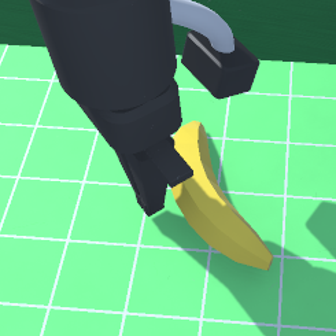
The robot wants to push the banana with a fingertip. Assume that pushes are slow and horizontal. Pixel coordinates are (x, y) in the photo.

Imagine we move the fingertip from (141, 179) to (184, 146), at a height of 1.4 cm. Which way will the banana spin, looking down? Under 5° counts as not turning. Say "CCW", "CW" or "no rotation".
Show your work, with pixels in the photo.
In the photo, it goes mostly right.
The center of mass is at (205, 192).
The push's line passes above the center of mass.
Pushing right, above the center of mass, turns it clockwise.
Answer: CW
